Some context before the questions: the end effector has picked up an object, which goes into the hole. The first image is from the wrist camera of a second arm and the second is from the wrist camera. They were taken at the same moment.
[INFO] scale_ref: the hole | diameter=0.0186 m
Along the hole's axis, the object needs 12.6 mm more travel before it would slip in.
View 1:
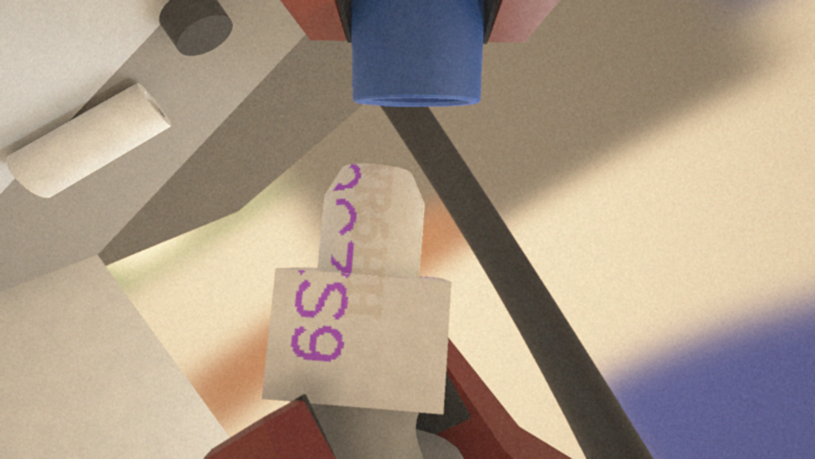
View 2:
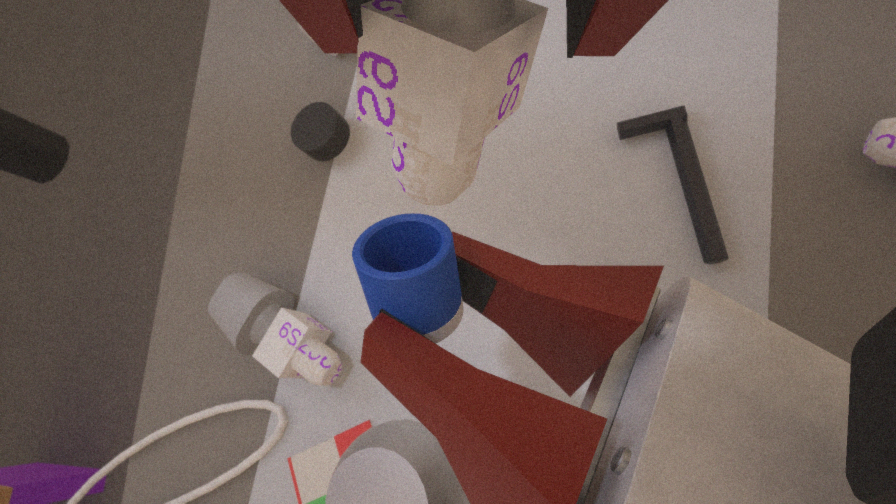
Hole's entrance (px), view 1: (416, 102)
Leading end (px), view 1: (377, 172)
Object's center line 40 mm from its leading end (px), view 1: (357, 400)
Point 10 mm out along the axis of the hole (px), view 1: (415, 156)
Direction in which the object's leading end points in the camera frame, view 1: [0.08, -0.99, 0.10]
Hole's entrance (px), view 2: (402, 242)
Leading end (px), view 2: (430, 186)
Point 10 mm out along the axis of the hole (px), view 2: (393, 207)
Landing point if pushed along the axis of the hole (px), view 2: (438, 231)
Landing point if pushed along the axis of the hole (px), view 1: (377, 99)
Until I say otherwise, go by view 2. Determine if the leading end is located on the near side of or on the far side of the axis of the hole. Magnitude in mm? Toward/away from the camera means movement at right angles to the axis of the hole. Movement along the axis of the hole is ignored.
Far side, 1 mm
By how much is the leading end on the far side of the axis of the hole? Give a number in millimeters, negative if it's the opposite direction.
1
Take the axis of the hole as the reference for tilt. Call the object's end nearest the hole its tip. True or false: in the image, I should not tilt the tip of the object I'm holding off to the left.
True
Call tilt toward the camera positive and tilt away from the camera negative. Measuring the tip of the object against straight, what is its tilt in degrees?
-8°
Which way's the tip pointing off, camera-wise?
Away from the camera.
